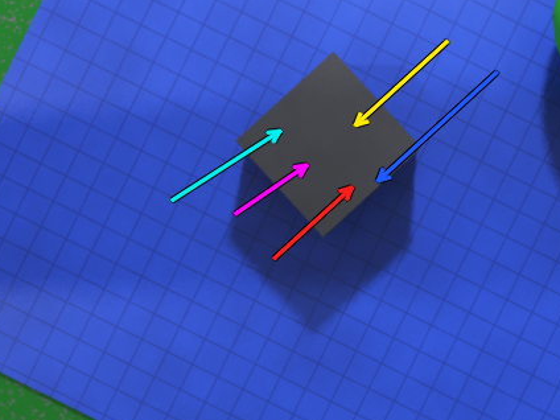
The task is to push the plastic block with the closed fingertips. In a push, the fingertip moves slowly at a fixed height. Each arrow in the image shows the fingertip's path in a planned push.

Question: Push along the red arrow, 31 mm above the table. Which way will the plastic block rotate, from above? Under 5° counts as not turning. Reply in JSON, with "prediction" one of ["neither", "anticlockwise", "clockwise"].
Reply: {"prediction": "anticlockwise"}
